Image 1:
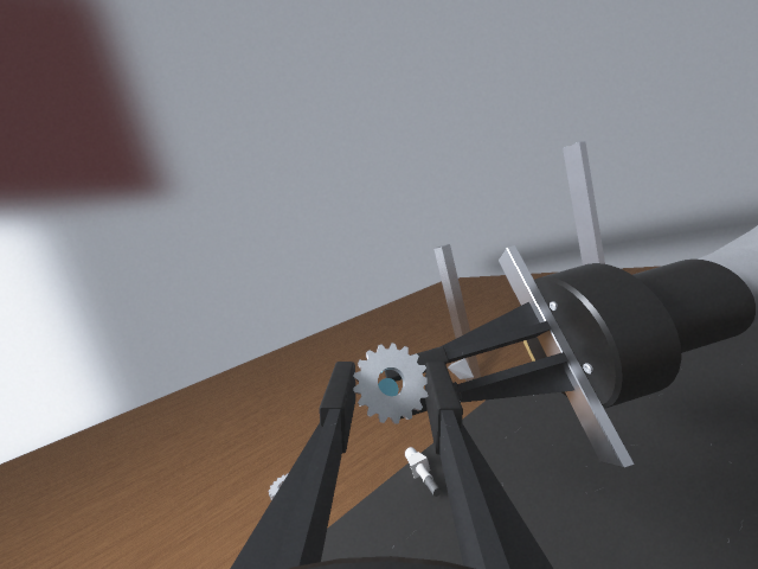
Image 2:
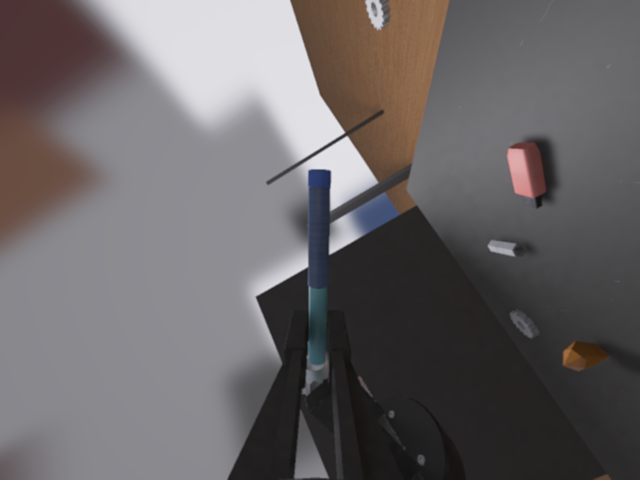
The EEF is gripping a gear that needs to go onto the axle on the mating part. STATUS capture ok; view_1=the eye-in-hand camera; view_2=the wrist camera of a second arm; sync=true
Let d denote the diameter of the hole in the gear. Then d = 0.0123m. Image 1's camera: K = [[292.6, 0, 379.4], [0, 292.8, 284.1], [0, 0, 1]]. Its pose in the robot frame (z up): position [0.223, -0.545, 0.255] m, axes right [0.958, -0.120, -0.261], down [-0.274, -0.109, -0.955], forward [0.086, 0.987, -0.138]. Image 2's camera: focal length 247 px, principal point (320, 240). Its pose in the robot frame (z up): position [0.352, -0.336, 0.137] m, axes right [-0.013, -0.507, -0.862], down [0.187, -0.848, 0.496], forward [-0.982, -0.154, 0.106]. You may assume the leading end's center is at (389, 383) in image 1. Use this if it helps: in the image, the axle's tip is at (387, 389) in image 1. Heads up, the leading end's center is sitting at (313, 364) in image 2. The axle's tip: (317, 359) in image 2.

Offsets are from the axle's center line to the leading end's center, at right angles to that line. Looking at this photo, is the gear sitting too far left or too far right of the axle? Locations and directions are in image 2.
It's sitting too far left.
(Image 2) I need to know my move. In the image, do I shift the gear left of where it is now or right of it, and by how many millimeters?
Right of it, 2 mm
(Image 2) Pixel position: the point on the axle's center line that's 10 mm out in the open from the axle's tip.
(317, 374)
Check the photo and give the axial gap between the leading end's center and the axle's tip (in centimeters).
0.2 cm
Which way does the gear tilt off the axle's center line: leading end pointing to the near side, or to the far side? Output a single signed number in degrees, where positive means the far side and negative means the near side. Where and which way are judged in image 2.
5
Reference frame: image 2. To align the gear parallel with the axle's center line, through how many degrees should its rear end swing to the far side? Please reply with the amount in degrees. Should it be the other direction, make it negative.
5
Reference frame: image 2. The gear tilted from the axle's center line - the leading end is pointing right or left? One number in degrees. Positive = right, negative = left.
-1
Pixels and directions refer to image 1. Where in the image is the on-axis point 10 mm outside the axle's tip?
(387, 387)
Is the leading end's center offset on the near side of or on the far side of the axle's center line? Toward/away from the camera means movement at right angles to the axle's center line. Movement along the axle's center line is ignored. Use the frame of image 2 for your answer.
near side
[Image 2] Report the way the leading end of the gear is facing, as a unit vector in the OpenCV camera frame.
[0.00, -1.00, -0.09]
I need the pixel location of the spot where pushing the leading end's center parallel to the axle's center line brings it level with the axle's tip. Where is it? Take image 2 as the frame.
(313, 361)
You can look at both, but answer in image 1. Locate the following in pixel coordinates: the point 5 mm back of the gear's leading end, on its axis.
(390, 382)
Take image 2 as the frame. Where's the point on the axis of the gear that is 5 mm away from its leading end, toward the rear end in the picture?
(313, 372)
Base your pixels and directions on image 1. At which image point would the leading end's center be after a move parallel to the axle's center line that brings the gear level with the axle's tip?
(389, 383)
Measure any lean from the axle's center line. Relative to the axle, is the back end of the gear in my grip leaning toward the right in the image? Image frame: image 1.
Yes
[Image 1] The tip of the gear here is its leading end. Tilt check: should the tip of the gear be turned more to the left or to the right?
right
